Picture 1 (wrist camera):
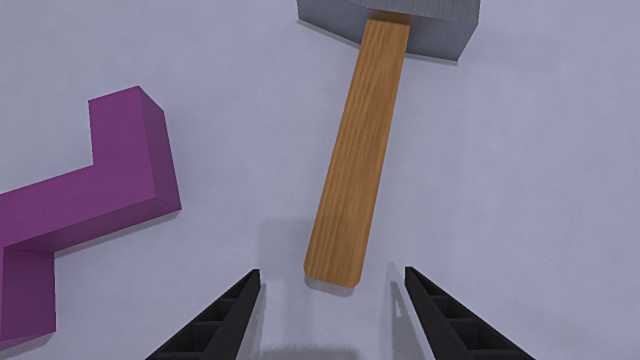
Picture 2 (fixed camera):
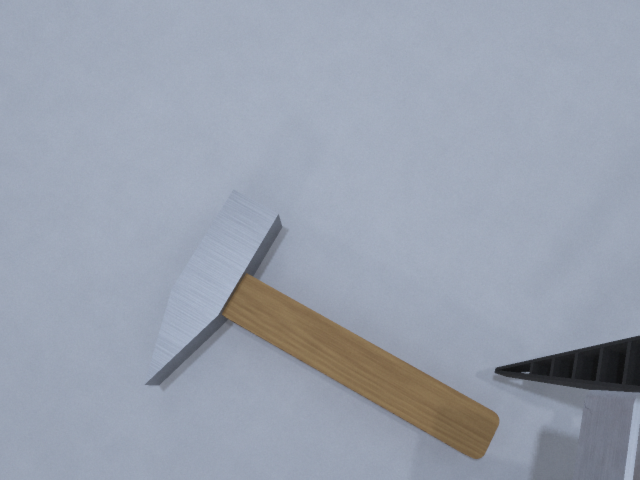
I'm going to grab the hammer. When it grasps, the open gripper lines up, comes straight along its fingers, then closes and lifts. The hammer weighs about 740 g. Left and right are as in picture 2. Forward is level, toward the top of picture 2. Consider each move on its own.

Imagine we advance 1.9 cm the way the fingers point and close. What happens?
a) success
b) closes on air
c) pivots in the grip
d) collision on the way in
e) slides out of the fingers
c

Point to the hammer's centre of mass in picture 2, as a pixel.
[228, 284]

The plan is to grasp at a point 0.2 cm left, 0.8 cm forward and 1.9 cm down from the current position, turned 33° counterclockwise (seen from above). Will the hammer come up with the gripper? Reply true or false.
false

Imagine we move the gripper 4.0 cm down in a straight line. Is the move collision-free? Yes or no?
No
